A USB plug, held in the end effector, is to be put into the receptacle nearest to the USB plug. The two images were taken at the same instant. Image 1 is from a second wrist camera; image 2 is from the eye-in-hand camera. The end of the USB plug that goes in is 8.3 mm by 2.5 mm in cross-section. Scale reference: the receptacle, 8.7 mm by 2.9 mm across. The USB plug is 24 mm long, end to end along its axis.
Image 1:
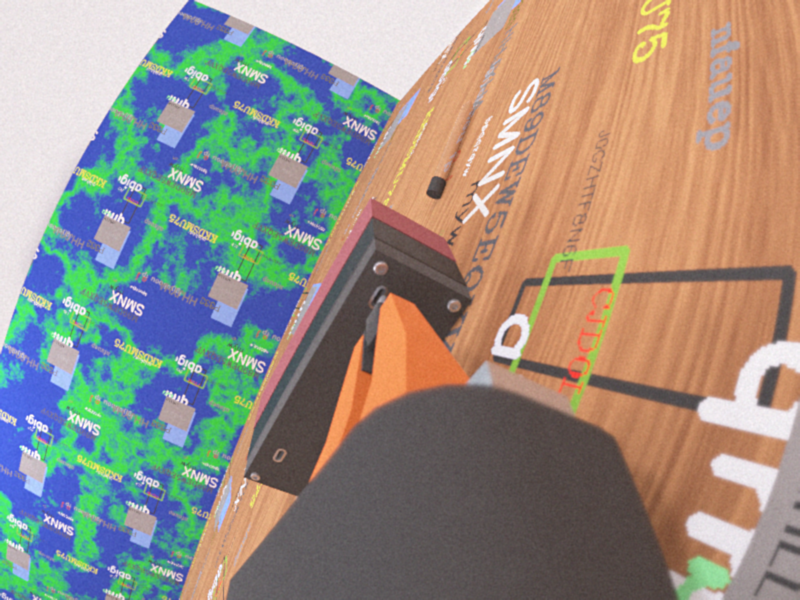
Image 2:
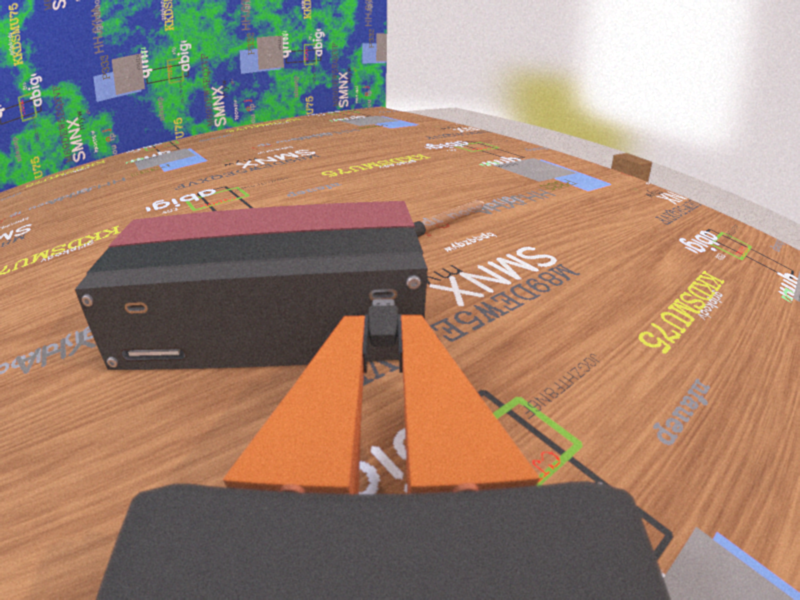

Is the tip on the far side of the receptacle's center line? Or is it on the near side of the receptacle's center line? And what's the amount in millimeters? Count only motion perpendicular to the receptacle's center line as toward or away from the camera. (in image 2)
0.7 mm to the far side

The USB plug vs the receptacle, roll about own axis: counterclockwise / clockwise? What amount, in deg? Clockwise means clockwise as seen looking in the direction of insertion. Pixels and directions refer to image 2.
1.2 degrees counterclockwise

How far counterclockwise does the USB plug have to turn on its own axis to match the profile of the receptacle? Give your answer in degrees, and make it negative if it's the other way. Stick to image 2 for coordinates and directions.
-1.2

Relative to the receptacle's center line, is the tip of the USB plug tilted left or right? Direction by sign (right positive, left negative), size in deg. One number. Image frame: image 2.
5.8

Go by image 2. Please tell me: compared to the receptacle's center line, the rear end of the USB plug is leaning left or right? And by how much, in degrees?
5.8 degrees left
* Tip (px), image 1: (380, 303)
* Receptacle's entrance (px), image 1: (378, 297)
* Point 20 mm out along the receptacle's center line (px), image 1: (380, 323)
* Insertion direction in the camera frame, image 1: [-0.07, -0.47, 0.88]
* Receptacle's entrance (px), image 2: (383, 294)
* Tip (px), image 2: (383, 301)
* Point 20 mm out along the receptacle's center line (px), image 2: (388, 325)
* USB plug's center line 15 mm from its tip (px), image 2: (383, 324)
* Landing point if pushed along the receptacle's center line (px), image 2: (382, 296)
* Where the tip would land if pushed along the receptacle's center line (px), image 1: (379, 299)
